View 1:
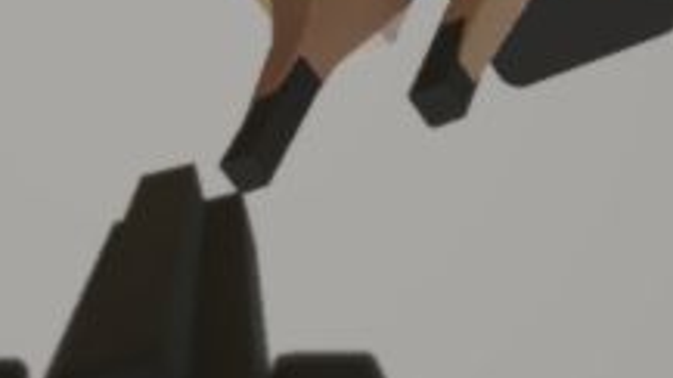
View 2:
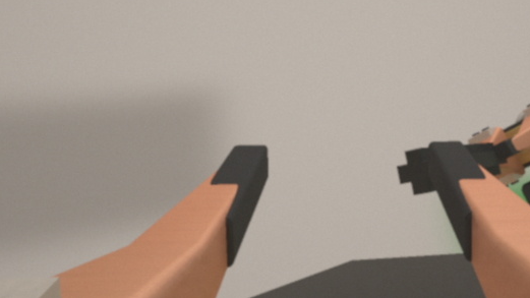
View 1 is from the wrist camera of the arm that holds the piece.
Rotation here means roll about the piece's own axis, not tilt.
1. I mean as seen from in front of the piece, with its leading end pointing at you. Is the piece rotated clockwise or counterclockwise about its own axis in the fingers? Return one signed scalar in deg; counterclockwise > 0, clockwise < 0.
-13.6
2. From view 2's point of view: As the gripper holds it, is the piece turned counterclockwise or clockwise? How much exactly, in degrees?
clockwise, 13.6°
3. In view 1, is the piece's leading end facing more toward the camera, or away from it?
away
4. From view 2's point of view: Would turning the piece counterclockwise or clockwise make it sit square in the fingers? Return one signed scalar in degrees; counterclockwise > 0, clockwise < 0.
13.6
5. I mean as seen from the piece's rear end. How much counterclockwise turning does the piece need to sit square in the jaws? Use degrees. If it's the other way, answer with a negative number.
-13.6
